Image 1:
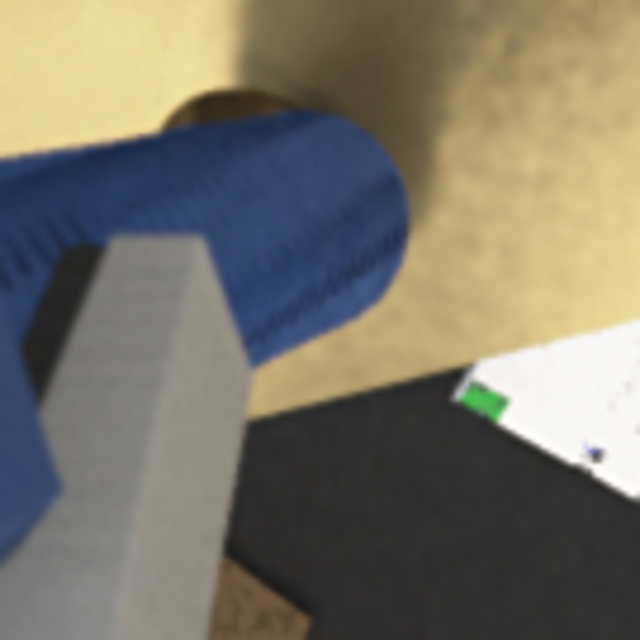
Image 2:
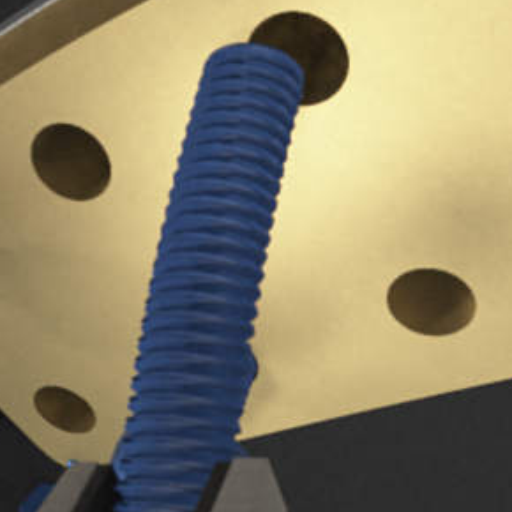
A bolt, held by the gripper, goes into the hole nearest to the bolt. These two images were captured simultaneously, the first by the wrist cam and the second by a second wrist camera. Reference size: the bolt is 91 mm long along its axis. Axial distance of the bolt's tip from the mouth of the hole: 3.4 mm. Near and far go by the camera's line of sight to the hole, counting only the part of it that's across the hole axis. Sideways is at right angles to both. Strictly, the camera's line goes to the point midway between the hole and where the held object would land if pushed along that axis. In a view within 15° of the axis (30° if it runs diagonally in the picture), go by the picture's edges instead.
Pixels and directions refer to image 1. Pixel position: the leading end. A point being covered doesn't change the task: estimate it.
(310, 218)
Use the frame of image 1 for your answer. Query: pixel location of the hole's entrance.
(253, 186)
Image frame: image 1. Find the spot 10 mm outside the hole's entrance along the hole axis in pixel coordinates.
(210, 261)
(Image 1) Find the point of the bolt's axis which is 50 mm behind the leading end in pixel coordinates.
(34, 308)
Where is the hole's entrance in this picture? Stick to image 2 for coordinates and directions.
(296, 60)
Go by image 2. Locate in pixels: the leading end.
(255, 70)
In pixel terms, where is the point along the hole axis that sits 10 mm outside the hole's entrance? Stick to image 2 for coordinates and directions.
(277, 91)
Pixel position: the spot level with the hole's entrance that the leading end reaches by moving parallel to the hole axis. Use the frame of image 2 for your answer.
(262, 60)
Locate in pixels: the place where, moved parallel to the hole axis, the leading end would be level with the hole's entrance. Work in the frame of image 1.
(324, 193)
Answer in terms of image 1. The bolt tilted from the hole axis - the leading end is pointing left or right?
Right
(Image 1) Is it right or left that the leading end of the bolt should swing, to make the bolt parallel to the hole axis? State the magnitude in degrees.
Left, 13 degrees
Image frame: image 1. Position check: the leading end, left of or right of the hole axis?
Right
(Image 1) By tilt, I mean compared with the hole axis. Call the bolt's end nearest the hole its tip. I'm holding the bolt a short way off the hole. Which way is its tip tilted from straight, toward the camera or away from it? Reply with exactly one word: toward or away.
away
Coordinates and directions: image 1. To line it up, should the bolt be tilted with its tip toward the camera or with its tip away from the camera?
Tilt it 24° with its tip toward the camera.
